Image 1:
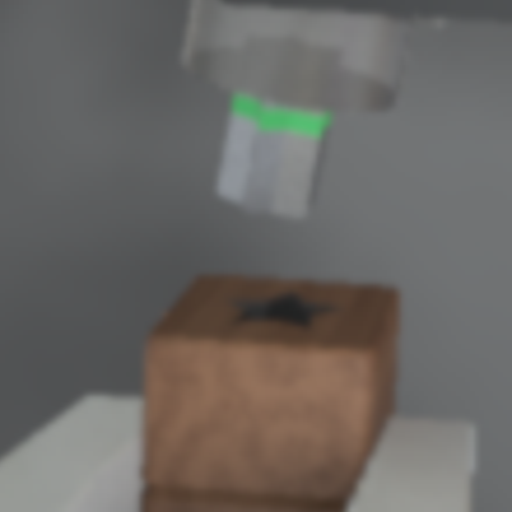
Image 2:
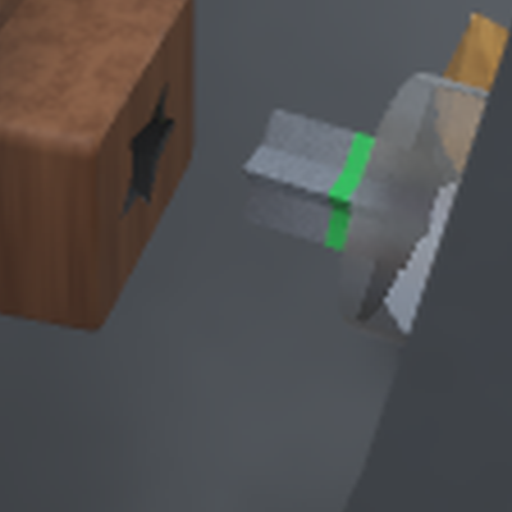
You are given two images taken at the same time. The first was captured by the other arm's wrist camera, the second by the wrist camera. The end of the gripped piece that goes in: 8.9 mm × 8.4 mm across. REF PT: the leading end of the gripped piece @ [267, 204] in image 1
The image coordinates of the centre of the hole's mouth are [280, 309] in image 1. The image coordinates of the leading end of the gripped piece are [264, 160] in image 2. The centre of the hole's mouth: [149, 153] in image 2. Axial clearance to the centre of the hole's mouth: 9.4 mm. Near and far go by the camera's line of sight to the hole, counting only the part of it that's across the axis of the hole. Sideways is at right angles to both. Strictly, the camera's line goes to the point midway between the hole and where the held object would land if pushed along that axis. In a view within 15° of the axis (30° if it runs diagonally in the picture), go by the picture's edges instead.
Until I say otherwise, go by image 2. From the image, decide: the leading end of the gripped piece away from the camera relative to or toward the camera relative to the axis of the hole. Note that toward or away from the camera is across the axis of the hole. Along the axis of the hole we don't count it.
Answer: away
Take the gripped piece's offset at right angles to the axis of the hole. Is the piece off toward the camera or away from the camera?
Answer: away from the camera
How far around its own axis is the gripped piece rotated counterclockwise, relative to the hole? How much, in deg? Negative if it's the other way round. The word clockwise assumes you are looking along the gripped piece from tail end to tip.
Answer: 19
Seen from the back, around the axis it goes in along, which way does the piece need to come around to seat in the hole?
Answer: Clockwise
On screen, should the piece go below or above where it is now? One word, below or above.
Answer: below
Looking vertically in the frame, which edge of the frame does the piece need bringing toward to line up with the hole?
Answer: The bottom edge
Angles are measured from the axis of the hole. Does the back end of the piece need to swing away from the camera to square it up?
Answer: Yes
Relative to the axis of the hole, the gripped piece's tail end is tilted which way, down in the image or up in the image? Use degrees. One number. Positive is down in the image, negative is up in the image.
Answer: 6
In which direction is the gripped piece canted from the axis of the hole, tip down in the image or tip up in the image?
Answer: up
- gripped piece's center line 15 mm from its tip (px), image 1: [298, 41]
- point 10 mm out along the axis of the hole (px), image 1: [285, 199]
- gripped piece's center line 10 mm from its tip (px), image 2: [373, 193]
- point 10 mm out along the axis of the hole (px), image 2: [264, 174]
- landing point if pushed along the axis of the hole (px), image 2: [157, 140]
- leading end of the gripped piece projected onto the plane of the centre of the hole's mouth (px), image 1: [263, 307]
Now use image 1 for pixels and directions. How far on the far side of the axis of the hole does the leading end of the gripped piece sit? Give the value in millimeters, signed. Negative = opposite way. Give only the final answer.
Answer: 0
